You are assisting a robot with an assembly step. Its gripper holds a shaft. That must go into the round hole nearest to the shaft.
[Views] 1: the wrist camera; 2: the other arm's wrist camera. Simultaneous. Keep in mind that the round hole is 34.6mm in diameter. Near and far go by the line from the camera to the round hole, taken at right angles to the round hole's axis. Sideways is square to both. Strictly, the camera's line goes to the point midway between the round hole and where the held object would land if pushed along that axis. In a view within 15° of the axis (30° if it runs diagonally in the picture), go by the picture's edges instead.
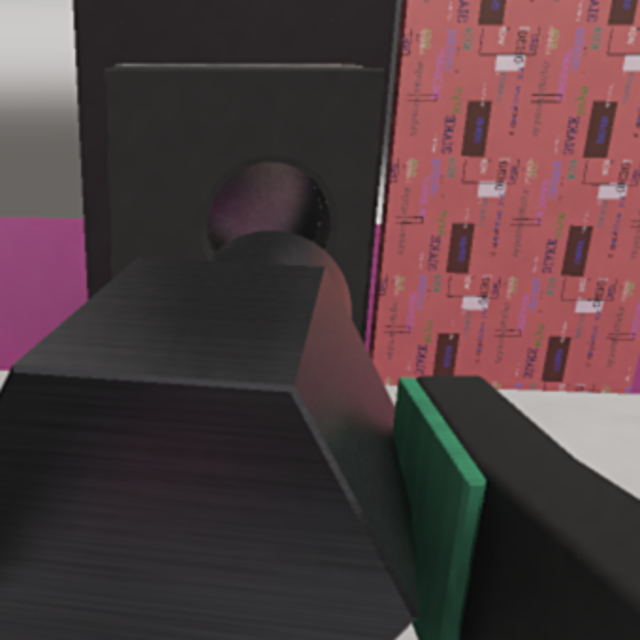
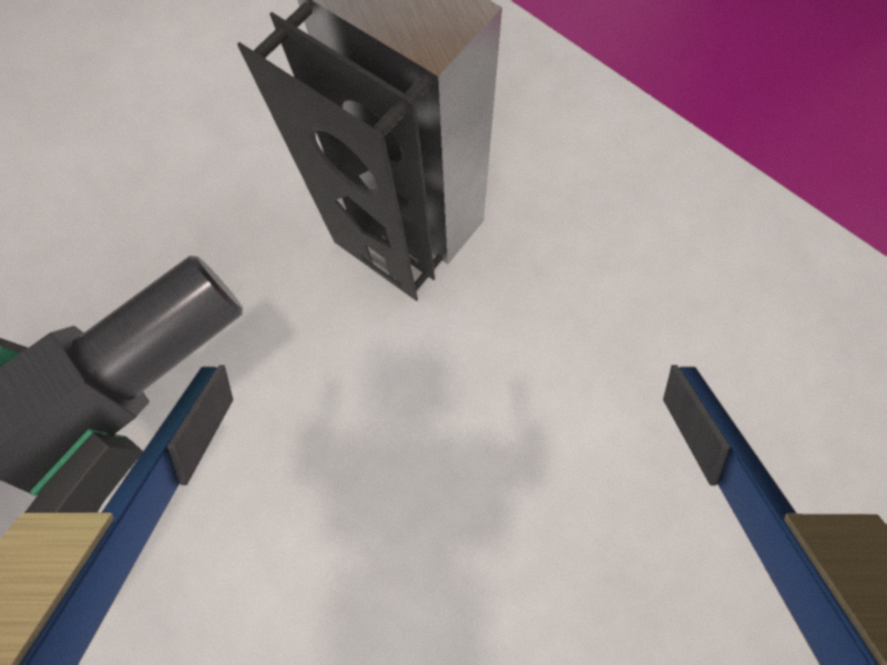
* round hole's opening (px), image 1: (268, 227)
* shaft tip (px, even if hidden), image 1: (271, 308)
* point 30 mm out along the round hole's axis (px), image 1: (279, 249)
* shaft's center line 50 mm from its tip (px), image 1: (233, 397)
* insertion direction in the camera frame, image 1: [0.00, -0.42, 0.91]
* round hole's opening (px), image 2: (343, 163)
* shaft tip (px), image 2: (220, 282)
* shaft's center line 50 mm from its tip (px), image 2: (117, 359)
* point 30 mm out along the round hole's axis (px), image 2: (298, 211)
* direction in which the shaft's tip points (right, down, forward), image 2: [0.75, -0.63, 0.18]
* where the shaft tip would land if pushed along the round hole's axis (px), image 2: (335, 160)
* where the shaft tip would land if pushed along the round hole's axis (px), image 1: (248, 237)
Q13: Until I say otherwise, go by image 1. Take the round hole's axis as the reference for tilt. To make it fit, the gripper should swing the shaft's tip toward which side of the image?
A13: Left
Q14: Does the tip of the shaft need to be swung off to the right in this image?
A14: No.
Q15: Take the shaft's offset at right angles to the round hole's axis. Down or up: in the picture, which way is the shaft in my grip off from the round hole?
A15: down
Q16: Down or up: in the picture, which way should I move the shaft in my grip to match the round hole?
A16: up
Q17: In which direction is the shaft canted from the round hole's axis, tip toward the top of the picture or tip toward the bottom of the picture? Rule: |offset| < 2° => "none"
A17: none
